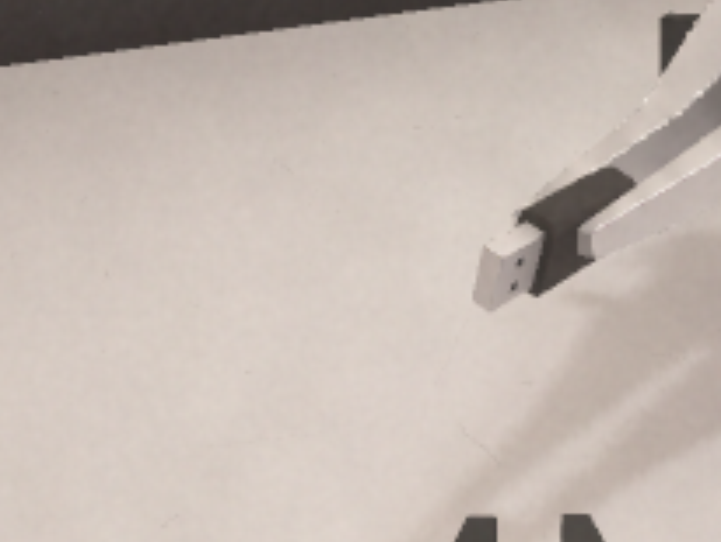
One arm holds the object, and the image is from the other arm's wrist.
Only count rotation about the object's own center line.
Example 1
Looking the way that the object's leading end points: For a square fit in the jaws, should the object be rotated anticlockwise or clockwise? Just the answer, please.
clockwise

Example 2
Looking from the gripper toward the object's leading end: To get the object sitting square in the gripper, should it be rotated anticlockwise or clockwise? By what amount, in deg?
clockwise, 22°
